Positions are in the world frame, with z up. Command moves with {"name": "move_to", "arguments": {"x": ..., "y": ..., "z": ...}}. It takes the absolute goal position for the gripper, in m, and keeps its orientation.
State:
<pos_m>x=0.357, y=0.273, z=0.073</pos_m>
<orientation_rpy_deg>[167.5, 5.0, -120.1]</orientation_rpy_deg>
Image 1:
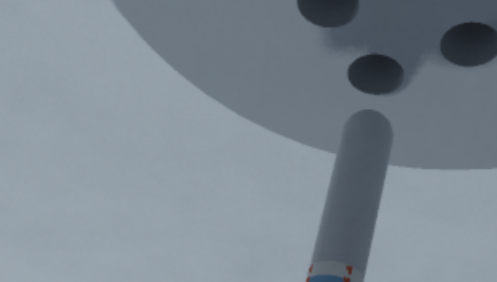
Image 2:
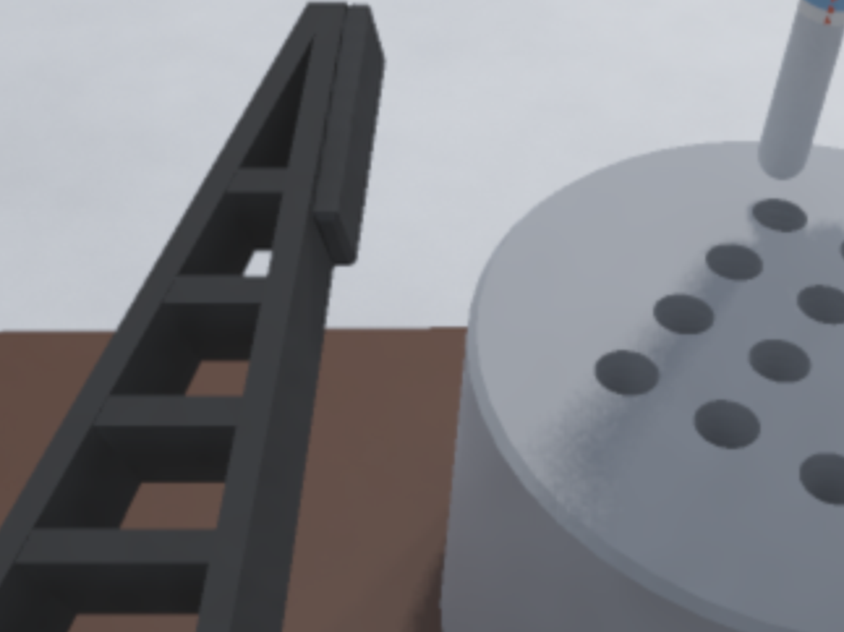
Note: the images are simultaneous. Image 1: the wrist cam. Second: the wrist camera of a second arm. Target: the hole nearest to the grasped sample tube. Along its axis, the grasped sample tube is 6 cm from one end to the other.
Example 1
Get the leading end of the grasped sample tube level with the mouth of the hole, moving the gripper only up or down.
{"name": "move_to", "arguments": {"x": 0.357, "y": 0.273, "z": 0.067}}
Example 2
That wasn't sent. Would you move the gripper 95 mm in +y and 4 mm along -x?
{"name": "move_to", "arguments": {"x": 0.353, "y": 0.368, "z": 0.073}}
